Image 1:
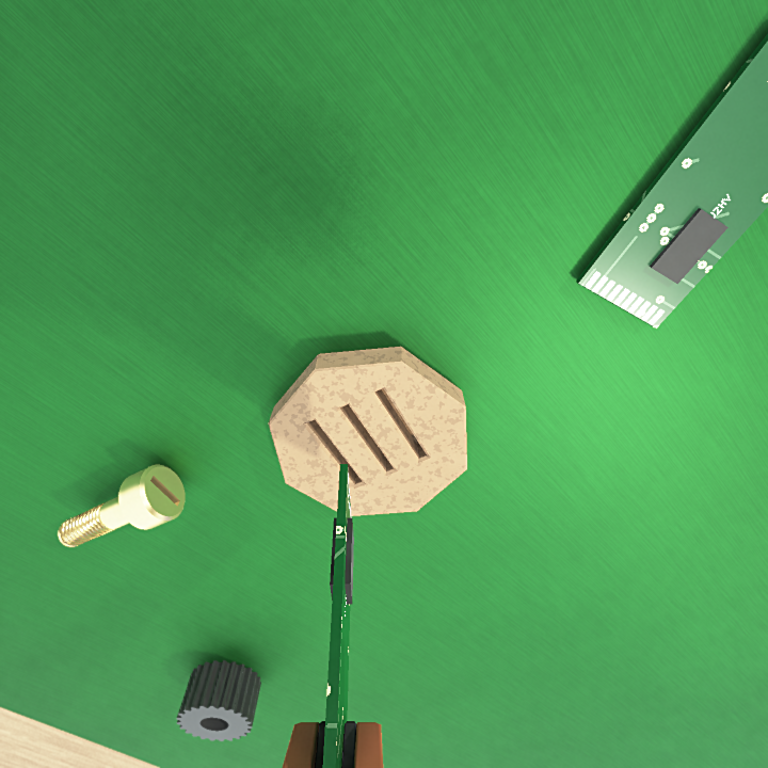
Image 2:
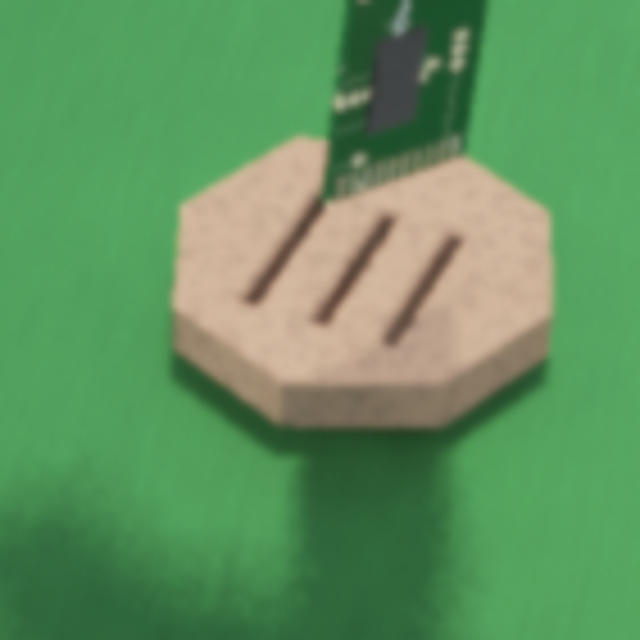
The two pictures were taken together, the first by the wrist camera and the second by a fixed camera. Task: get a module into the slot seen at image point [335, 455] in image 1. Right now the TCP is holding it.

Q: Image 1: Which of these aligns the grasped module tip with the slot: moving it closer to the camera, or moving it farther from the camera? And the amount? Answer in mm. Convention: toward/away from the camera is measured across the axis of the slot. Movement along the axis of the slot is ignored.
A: Farther, 2.9 mm
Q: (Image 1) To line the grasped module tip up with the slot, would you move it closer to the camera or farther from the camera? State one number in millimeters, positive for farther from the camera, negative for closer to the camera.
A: 2.9
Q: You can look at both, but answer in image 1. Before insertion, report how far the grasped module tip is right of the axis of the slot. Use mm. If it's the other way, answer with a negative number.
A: 3.7
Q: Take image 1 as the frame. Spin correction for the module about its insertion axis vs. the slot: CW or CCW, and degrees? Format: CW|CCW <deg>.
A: CCW 28
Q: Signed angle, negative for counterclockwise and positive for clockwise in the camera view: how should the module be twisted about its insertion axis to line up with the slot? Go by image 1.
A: -28°
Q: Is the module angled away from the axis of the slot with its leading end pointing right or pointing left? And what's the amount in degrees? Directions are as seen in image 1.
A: Left, 3°
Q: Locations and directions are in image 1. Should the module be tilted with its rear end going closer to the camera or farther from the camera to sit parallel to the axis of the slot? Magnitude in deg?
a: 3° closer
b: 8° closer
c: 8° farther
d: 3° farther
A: b
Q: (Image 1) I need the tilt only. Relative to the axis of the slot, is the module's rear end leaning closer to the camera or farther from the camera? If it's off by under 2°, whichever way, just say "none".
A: Farther
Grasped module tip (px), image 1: (346, 496)
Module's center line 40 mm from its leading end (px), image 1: (338, 710)
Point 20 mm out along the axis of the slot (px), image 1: (327, 517)
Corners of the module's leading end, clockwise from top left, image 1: (339, 463), (347, 463), (352, 525), (345, 526)
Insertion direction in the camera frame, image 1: [0.00, -0.52, 0.85]
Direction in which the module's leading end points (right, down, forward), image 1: [-0.03, -0.64, 0.77]
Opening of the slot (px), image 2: (423, 286)
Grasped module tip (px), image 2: (392, 179)
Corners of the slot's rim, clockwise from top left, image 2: (449, 230), (466, 235), (396, 344), (379, 339)
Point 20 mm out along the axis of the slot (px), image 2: (428, 166)
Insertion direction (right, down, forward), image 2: [-0.12, 0.79, 0.60]
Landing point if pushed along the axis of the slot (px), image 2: (389, 277)
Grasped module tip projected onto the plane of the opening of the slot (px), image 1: (351, 447)
